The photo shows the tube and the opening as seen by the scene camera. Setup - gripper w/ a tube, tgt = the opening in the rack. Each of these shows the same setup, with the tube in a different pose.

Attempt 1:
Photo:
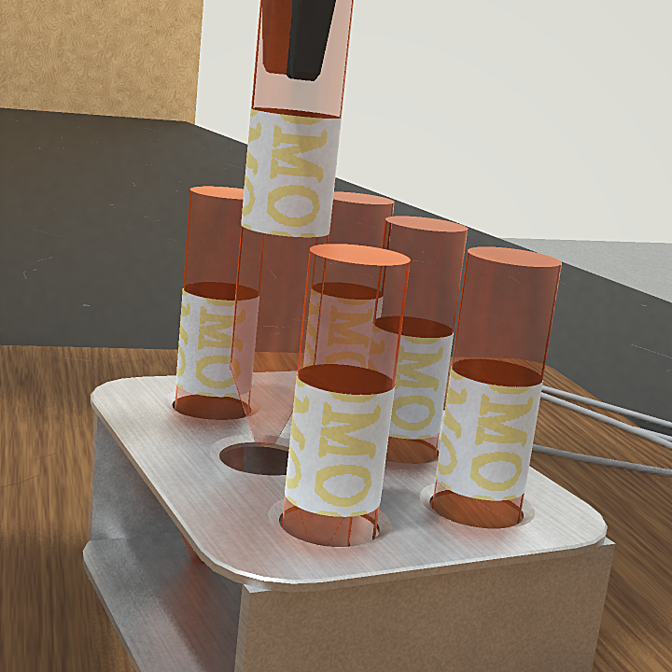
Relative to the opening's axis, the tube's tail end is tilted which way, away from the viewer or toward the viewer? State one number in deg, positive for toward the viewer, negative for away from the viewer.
0
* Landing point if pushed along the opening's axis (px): (264, 454)

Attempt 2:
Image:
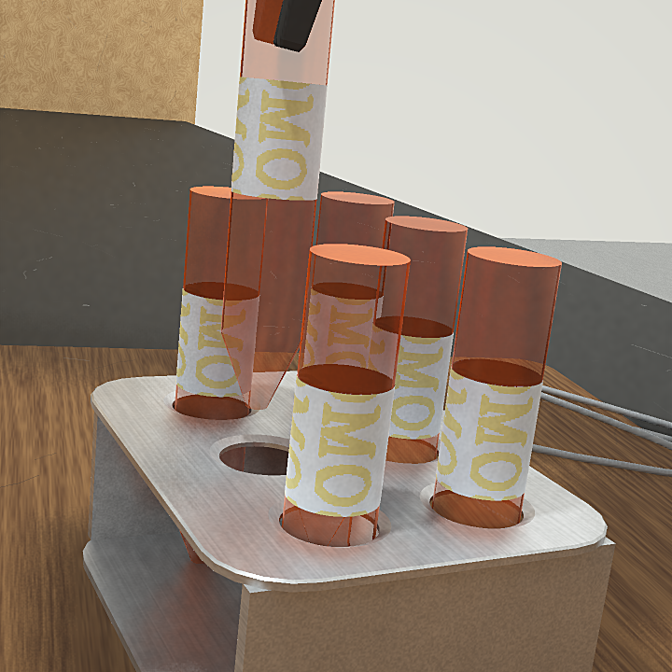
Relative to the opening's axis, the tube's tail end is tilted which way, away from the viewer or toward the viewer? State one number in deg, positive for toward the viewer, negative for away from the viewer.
-2
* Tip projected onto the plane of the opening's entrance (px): (253, 442)

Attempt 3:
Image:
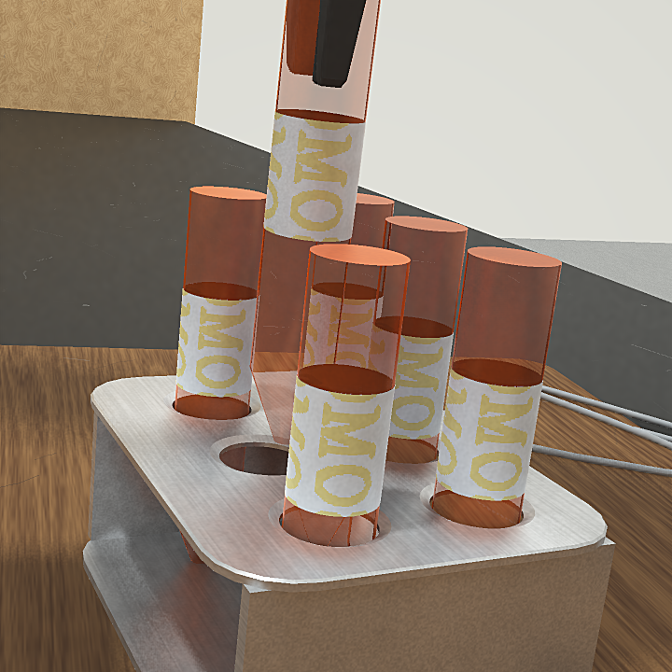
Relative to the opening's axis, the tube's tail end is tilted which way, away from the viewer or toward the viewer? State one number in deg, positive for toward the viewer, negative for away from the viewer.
2
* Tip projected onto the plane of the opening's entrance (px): (282, 452)

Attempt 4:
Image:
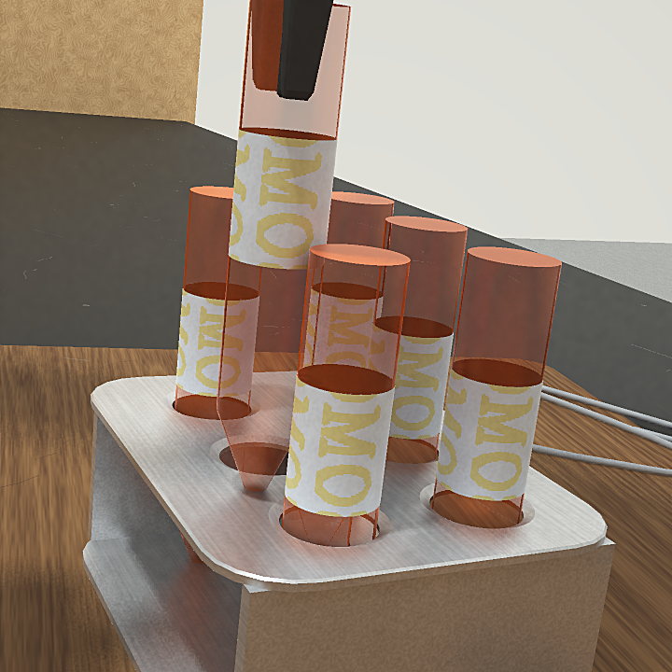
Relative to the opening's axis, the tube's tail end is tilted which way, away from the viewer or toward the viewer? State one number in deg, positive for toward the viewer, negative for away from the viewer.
0
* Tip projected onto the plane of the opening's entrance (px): (255, 488)

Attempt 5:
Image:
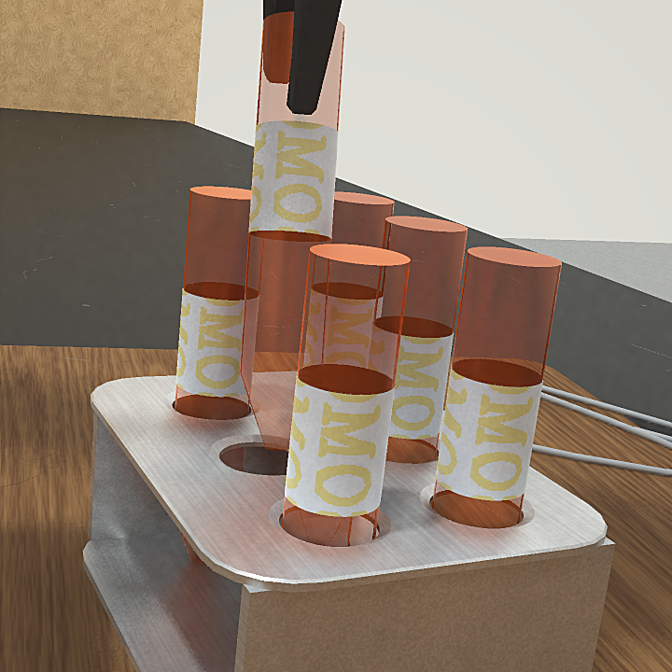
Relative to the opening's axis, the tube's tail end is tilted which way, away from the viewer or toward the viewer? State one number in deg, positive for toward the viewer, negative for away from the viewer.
-17
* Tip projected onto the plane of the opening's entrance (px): (275, 453)

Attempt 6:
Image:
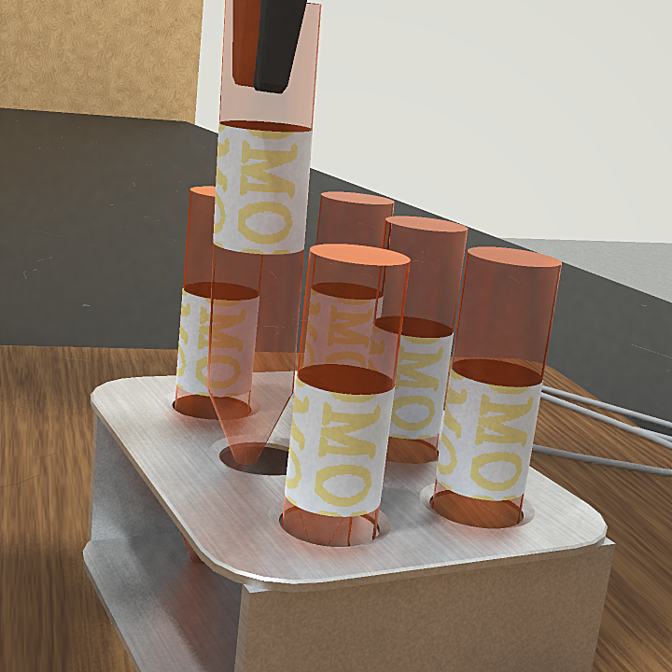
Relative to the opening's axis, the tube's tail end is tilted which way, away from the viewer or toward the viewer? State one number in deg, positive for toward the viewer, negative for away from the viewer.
1
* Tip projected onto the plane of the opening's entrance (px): (245, 461)

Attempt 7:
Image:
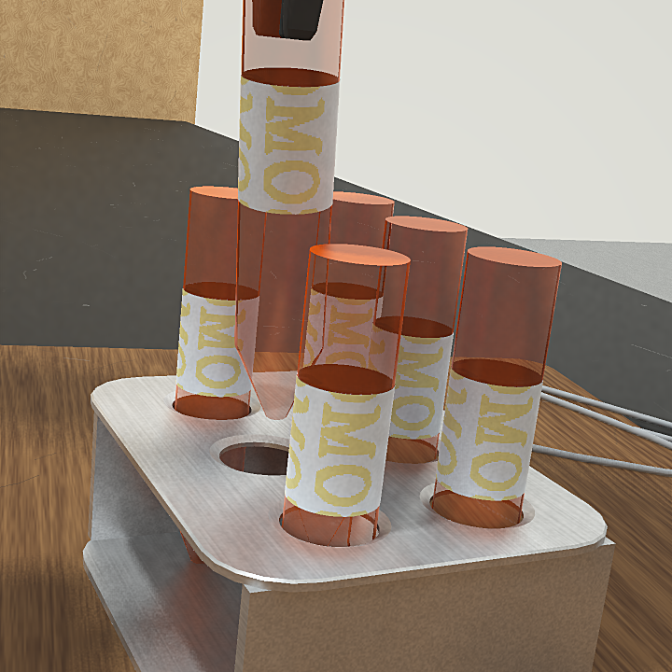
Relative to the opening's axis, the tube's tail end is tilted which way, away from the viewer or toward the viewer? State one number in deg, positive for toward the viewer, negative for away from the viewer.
9
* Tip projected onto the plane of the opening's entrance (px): (271, 464)

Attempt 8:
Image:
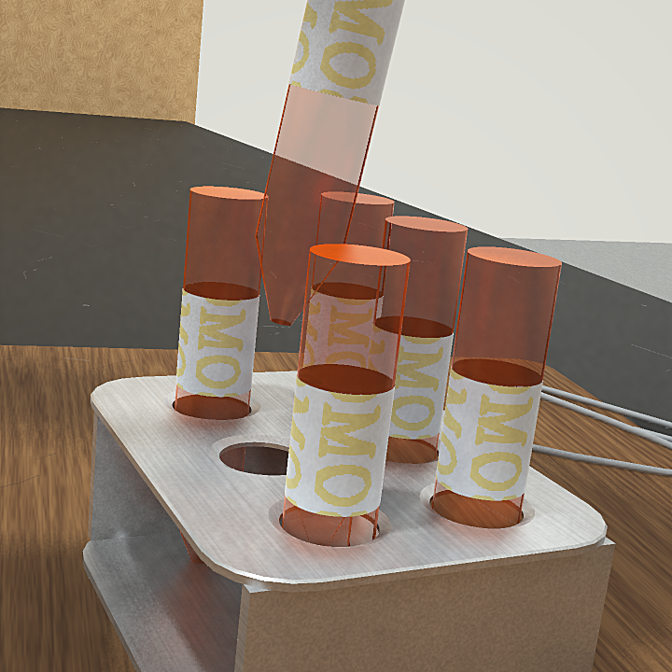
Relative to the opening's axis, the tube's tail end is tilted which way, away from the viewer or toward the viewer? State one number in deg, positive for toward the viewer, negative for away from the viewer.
-1
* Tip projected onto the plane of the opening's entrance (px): (267, 463)
